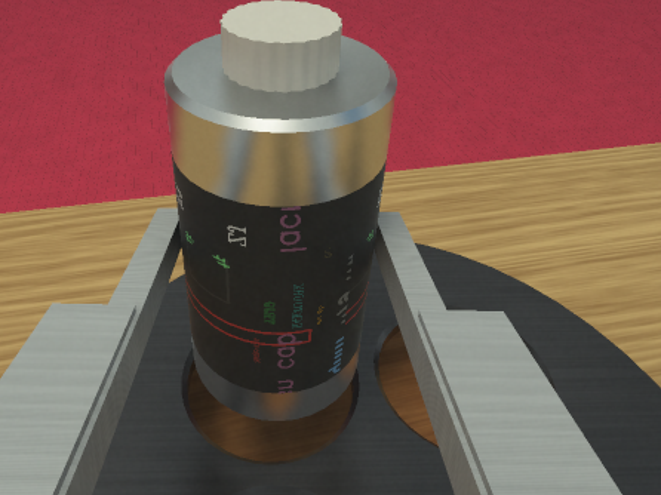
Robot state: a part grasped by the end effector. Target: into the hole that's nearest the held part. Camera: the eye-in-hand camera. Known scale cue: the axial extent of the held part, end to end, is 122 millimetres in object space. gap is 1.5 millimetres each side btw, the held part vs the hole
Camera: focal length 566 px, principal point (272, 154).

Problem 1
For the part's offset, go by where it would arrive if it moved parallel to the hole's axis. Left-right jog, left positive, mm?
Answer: 1.9 mm
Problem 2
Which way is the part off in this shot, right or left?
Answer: It's off to the right.
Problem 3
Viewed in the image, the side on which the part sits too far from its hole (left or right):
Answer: Right
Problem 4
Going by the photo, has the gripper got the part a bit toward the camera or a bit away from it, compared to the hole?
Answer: A bit away from the camera, 1.7 mm.
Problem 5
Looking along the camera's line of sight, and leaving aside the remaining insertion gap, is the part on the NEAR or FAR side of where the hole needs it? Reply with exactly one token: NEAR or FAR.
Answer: FAR
